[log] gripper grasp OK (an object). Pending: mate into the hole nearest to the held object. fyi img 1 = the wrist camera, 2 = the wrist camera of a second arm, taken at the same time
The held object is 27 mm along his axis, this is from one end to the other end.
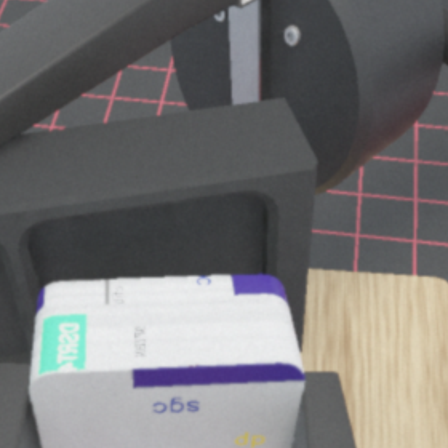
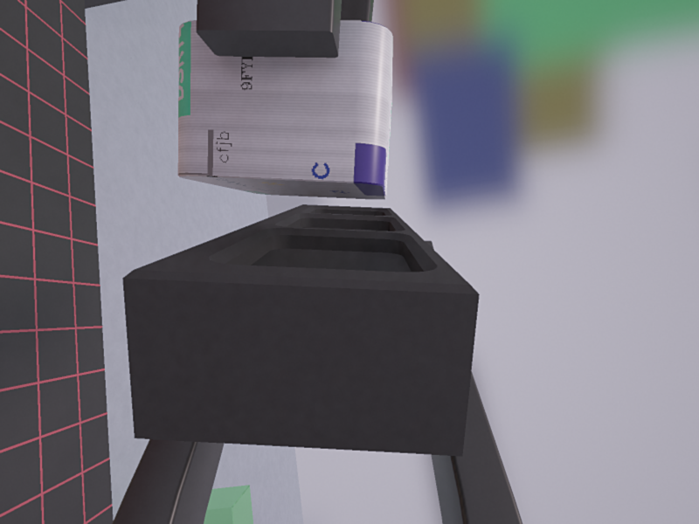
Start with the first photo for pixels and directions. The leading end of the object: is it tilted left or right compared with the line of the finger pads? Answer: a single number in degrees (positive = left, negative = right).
5
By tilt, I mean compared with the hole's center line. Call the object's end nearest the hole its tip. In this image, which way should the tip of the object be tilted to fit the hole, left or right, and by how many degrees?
Left, 5 degrees
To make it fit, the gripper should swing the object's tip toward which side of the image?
Left
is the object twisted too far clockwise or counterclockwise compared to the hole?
clockwise
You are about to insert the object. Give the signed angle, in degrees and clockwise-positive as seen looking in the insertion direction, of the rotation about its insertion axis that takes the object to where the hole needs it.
-4°
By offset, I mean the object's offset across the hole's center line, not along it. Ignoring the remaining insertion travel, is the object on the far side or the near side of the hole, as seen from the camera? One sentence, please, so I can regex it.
It is on the far side.
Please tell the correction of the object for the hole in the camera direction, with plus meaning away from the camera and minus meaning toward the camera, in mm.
-7.3 mm
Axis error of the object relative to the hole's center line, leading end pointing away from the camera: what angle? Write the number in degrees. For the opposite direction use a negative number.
1
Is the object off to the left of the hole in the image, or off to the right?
It's off to the left.
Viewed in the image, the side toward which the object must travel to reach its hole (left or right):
Right
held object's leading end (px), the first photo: (163, 346)
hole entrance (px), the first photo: (156, 287)
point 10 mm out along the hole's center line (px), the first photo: (162, 314)
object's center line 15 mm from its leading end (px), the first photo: (166, 393)
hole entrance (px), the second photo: (331, 243)
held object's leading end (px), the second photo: (303, 190)
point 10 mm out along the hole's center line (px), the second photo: (332, 203)
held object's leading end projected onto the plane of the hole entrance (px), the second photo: (302, 242)
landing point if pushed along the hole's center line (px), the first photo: (155, 311)
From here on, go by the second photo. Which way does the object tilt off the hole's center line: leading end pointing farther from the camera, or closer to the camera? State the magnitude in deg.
5° closer
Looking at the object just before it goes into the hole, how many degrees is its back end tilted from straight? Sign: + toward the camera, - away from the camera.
-5°
